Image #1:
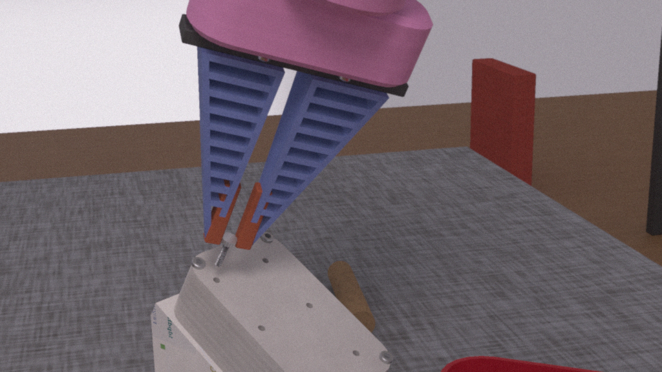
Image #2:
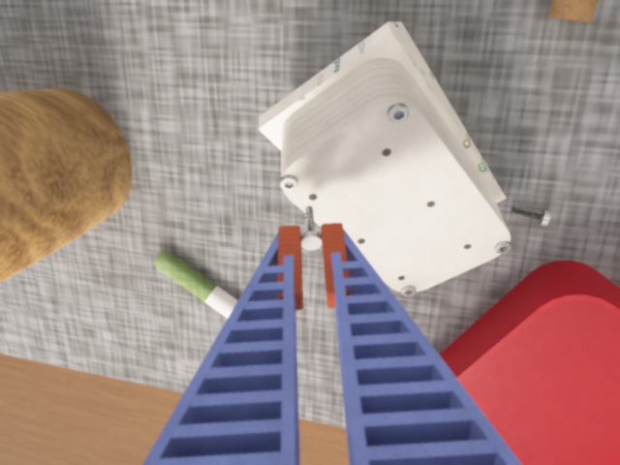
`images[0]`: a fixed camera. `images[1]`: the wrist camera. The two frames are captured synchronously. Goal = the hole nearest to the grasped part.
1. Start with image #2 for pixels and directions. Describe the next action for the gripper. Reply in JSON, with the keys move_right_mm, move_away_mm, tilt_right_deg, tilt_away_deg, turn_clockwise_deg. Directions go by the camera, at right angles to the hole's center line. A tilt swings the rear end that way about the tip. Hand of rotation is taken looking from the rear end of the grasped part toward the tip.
{"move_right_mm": 1.7, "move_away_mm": 1.9, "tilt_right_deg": -1, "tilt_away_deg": 0, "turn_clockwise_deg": 0}
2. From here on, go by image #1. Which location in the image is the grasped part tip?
x=218, y=264
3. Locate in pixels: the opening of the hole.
x=216, y=280
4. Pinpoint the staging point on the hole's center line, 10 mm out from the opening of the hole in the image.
x=223, y=264
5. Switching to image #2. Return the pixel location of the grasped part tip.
x=308, y=208
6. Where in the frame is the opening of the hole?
x=313, y=197
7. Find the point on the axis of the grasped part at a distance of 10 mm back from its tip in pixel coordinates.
x=310, y=228
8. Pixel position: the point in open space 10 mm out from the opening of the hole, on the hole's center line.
x=314, y=216
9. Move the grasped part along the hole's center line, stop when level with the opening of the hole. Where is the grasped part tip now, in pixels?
x=308, y=193
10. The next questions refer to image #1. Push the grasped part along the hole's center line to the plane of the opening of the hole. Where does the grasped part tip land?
x=212, y=276
